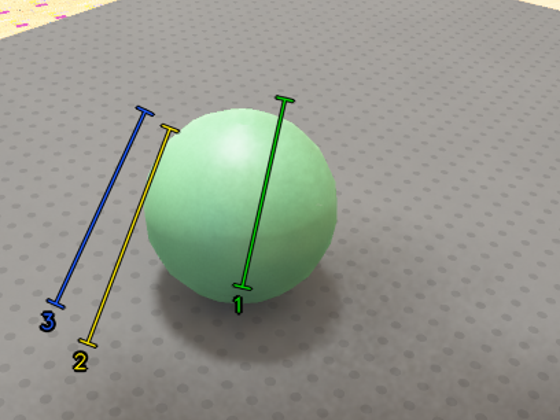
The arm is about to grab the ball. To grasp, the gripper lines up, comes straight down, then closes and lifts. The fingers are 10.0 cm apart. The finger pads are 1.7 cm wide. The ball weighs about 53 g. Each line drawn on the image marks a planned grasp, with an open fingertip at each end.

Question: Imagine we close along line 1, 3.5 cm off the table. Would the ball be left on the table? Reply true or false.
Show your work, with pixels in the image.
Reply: Open fingertips: (242, 286) and (284, 99)
Way in: clear.
The fingers overlap it by 2.1 cm from their tips.
Width at the pads: 5.2 cm
Once gripped, the pads press on it about 10° from head-on.
Weight: about 53 g
Center of mass: (240, 206), 0.6 cm horizontally from the middle of where it's gripped
The pads can hold that.
Answer: false
